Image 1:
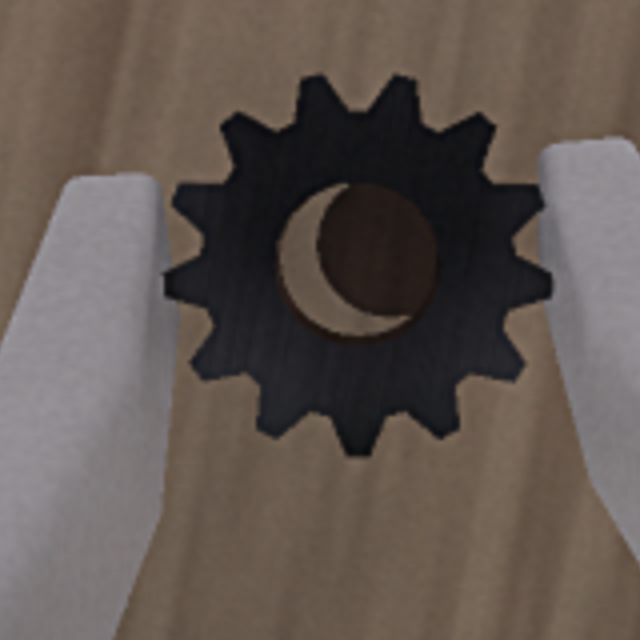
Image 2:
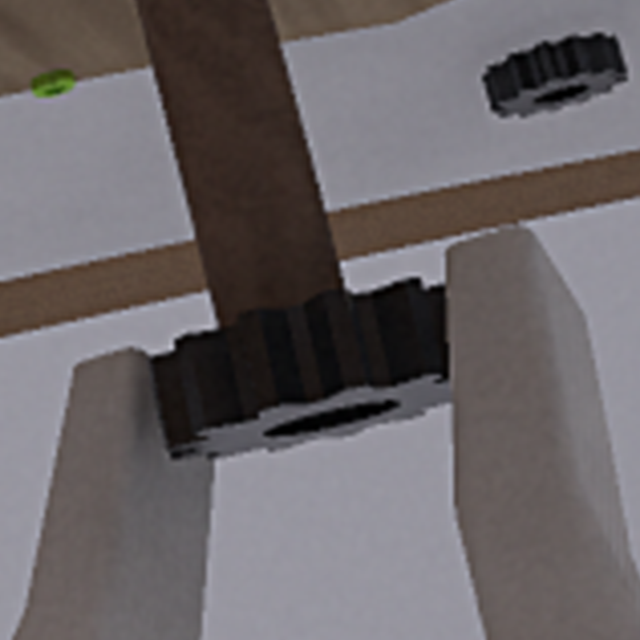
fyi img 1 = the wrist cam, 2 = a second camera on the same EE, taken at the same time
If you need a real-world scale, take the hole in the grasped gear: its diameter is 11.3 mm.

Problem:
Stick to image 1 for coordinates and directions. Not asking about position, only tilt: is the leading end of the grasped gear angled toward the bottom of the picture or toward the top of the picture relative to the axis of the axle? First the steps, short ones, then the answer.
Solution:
Leading end at [358, 258]
10 mm back along its center line: [357, 268]
If it were straight, that would be at [358, 256]
The difference has a component of 11.1 px toward the bottom of the picture
At about 14.9 px/mm, that's 11.1 / 14.9 = 0.7 mm
Its rear end leans asin(0.7 / 10) = 4° that way, so its leading end points toward the top of the picture
=> Up
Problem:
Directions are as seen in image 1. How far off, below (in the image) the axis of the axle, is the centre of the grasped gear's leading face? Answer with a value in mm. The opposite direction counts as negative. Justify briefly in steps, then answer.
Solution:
Leading end at [358, 258], axle at [390, 244]
Gap along the axis ≈ 1.2 mm
Pushed straight on, it lands at [358, 259]
Its miss has a component of 14.8 px toward the bottom of the picture
Scale that way ≈ 13.5 px/mm
Offset = 14.8 / 13.5 = 1.1 mm
=> +1.1
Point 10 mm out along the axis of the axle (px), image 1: [393, 241]
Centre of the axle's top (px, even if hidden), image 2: [285, 324]
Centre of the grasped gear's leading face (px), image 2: [311, 329]
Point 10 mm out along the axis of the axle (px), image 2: [315, 445]
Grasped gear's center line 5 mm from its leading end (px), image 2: [325, 390]
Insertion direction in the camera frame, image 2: [-0.23, -0.97, 0.08]
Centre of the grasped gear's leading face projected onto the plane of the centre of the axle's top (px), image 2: [308, 315]
